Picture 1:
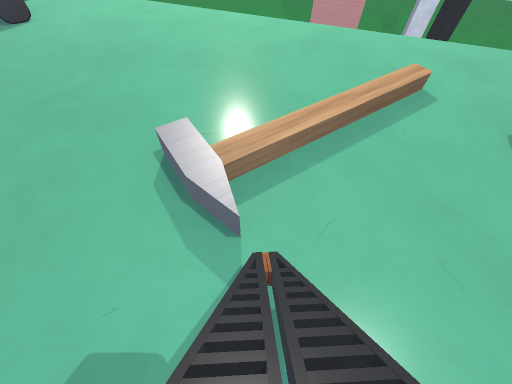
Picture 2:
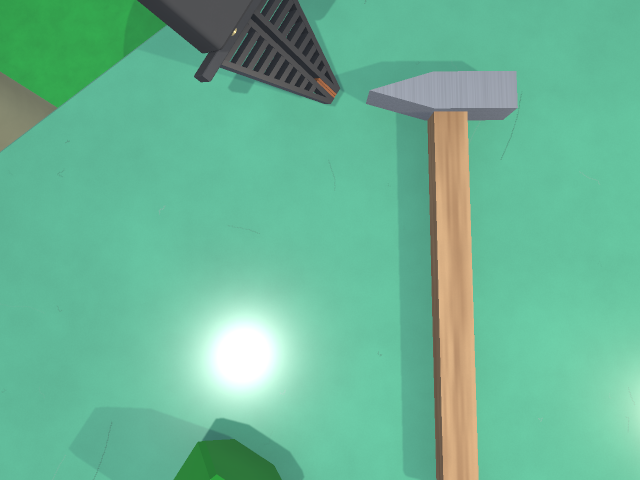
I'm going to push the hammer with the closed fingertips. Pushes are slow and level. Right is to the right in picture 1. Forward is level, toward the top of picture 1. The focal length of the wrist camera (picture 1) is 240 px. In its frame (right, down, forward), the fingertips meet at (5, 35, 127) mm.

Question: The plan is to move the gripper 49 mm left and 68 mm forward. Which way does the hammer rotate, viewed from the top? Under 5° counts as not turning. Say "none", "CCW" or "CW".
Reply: CW
